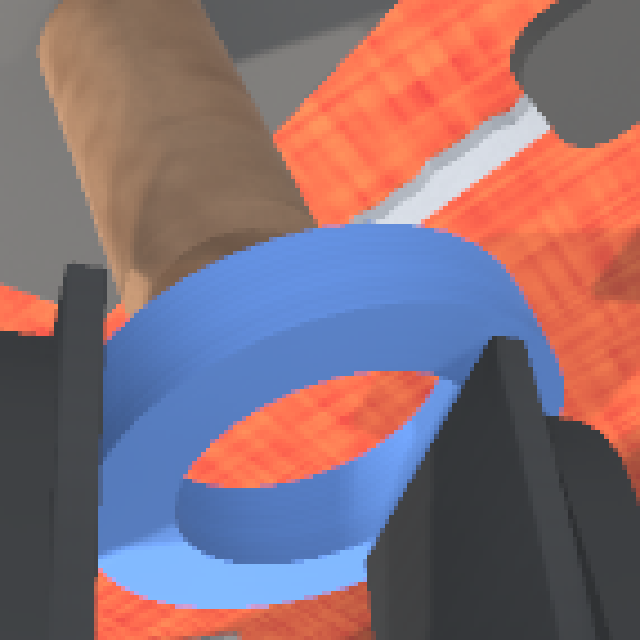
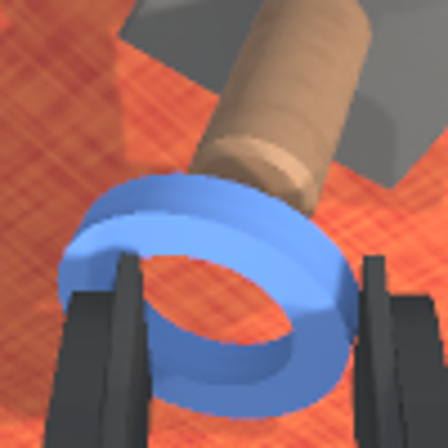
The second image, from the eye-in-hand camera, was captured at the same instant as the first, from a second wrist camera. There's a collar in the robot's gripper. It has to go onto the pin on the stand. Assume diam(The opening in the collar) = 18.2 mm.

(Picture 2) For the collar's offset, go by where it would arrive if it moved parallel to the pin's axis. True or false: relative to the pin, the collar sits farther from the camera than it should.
True
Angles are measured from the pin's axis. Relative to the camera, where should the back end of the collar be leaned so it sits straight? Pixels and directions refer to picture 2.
Away from the camera
